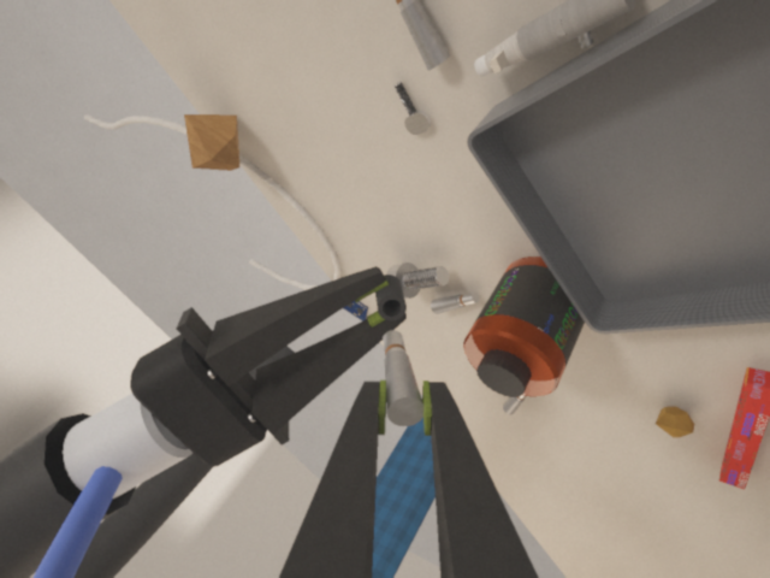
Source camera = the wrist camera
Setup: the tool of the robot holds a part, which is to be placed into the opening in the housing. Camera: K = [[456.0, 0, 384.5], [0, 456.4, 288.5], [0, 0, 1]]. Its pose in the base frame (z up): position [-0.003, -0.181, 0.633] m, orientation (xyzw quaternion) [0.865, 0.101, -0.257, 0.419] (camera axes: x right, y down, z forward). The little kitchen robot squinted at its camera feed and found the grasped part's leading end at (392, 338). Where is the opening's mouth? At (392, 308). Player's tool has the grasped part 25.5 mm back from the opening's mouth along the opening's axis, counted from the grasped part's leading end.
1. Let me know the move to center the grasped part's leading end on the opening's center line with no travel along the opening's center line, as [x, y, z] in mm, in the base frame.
[1.4, 0.9, -1.7]

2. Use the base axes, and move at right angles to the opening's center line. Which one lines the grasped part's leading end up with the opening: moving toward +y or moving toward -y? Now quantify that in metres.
0.0009 m +y

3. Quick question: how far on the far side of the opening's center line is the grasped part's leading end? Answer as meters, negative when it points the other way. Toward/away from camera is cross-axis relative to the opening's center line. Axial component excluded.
0.0008

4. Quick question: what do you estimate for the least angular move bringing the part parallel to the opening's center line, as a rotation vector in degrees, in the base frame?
[0, 0, 0]

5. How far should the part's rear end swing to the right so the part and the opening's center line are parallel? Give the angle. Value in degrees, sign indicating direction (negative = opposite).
0
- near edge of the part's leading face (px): (391, 330)
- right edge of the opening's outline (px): (401, 306)
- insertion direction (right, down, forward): [-0.08, -0.46, 0.89]
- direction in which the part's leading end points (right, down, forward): [-0.08, -0.46, 0.88]
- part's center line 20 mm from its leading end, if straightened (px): (397, 364)
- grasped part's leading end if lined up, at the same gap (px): (397, 335)
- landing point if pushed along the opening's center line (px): (387, 310)
